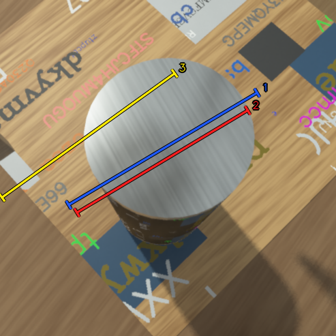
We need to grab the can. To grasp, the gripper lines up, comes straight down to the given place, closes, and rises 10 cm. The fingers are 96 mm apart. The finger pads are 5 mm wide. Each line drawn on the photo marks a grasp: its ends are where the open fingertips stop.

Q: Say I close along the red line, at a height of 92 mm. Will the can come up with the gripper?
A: Yes
